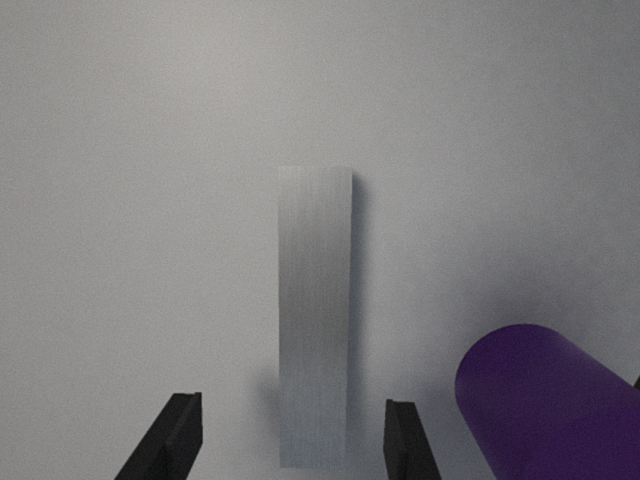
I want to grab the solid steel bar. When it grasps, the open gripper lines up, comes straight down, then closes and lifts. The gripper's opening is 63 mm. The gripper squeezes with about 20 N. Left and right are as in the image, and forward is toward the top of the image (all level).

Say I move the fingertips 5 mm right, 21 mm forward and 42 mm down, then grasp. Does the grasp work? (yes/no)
yes

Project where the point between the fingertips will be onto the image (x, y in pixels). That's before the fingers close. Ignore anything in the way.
(313, 318)
